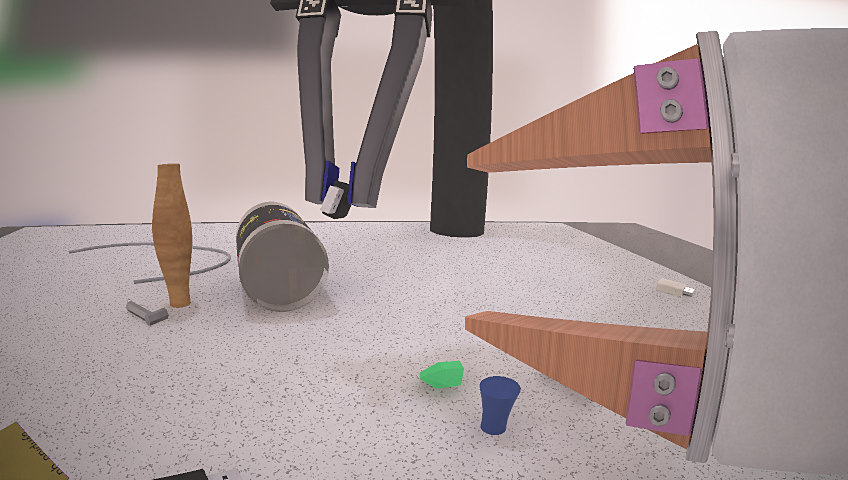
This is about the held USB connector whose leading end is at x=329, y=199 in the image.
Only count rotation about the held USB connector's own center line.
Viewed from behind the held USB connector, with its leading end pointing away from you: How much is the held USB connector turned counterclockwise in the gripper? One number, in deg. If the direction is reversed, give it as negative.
20
